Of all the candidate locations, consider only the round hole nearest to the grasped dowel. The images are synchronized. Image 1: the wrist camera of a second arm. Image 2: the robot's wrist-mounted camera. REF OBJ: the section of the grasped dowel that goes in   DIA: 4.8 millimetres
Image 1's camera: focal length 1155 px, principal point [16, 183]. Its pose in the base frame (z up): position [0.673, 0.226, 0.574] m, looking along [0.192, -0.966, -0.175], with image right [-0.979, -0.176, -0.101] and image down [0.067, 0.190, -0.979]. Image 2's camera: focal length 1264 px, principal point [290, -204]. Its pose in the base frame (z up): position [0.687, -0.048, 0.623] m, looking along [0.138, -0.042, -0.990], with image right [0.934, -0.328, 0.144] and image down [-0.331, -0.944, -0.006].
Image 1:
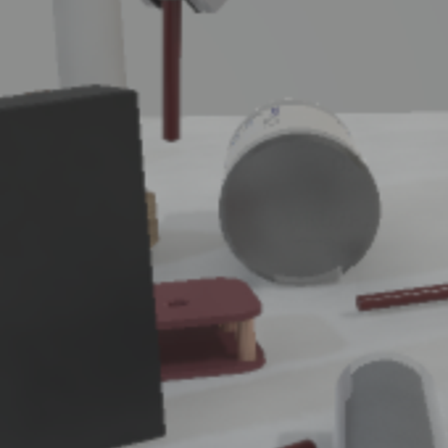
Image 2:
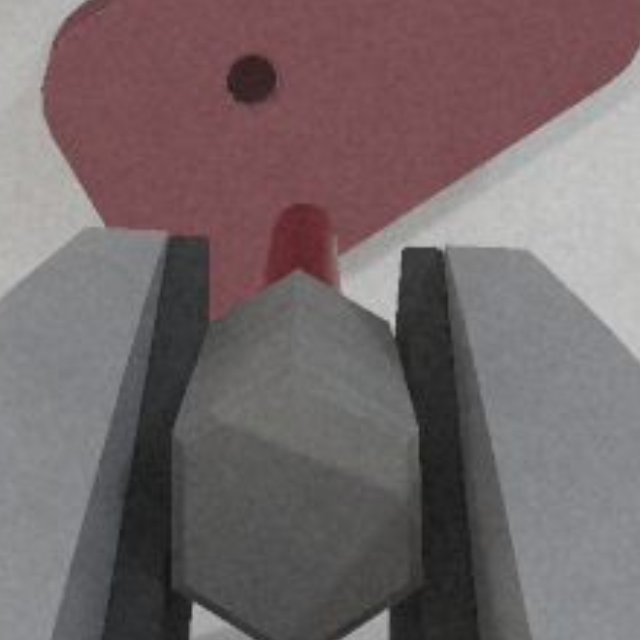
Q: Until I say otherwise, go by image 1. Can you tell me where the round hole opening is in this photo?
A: [177, 303]

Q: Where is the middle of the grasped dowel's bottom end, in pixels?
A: [171, 139]

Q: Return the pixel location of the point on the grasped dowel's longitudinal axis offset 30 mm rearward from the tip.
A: [171, 31]

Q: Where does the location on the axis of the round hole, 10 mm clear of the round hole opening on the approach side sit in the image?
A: [174, 267]

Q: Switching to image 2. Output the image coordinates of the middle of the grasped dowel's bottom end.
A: [303, 235]

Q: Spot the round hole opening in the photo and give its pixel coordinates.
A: [253, 82]

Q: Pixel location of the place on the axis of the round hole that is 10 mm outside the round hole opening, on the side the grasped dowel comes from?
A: [264, 103]

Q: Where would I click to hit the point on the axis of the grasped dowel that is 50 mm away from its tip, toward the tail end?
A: [297, 456]

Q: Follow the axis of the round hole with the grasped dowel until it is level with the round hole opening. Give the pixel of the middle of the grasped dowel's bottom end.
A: [240, 98]

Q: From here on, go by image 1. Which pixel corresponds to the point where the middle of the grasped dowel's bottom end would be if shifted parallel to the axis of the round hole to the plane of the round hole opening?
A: [184, 301]

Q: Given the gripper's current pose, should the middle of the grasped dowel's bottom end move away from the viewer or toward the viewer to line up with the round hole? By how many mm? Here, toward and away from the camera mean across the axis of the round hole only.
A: Toward, 1.1 mm

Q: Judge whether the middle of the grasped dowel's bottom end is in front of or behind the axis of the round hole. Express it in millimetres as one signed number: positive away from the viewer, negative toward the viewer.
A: 1.1

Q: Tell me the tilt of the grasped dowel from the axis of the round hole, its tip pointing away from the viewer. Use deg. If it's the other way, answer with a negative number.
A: 13
